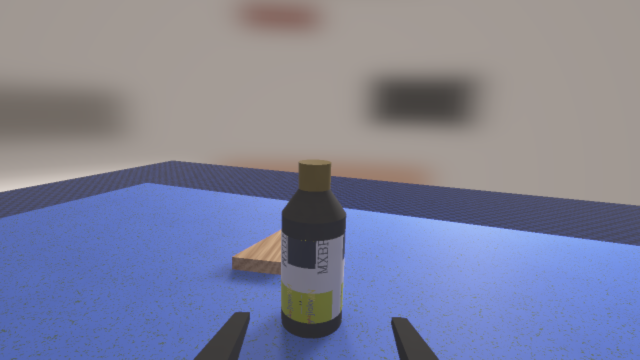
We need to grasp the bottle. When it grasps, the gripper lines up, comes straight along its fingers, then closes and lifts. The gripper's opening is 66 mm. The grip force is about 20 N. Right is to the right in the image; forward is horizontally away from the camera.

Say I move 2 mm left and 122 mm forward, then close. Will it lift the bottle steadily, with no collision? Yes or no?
No

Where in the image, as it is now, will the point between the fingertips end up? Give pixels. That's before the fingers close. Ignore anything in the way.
[317, 226]

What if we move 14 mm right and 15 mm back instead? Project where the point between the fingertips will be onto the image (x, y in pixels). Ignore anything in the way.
[354, 339]

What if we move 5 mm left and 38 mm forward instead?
[311, 277]

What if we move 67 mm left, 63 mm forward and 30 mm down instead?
[219, 297]

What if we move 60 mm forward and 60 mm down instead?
[318, 340]
